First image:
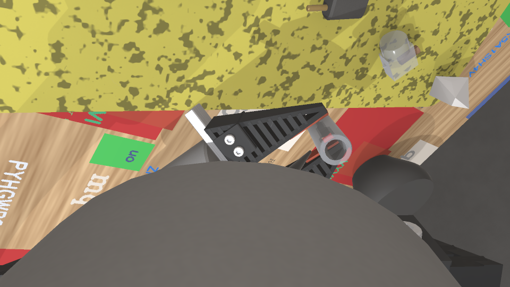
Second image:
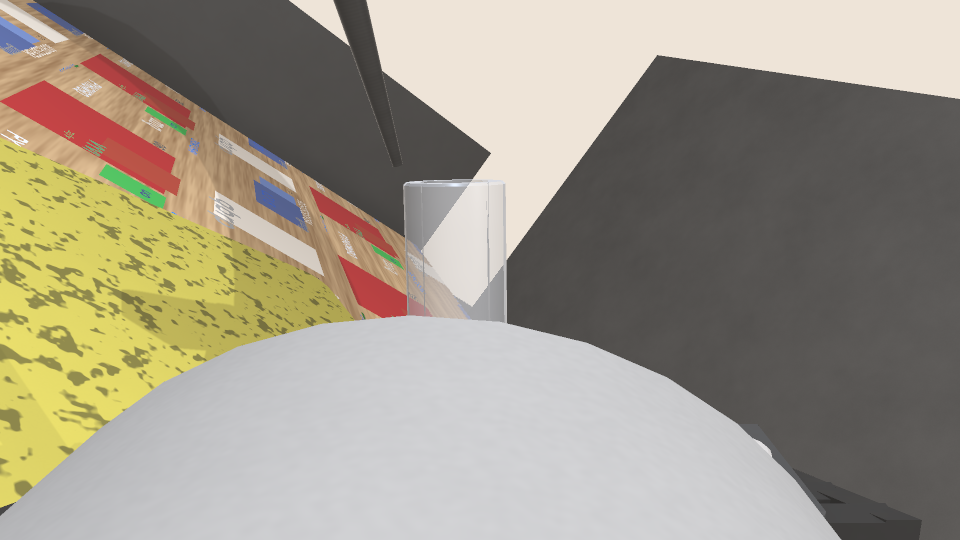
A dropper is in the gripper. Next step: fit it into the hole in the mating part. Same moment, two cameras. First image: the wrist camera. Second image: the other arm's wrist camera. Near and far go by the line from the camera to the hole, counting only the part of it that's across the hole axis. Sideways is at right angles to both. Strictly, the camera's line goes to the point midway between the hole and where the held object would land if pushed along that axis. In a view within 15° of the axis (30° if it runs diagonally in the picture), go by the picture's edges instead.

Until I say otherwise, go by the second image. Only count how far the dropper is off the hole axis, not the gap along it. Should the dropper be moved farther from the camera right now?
Yes
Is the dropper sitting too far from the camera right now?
No
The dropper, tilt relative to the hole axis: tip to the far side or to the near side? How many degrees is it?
16° to the far side
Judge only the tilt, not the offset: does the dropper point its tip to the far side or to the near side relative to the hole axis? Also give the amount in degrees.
16° to the far side
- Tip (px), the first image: (310, 151)
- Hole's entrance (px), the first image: (335, 149)
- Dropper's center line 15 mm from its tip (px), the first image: (301, 161)
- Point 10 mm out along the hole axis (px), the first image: (340, 156)
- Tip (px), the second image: (397, 165)
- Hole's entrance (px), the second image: (454, 181)
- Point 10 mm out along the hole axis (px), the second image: (452, 112)
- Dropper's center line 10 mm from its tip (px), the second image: (376, 91)
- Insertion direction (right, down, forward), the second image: [0.02, 0.99, 0.16]
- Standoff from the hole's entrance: 2.7 mm
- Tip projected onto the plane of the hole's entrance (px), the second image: (398, 185)
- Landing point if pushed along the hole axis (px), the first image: (309, 150)
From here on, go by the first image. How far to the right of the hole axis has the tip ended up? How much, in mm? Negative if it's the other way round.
-10.7
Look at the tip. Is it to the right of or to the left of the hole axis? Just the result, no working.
Left
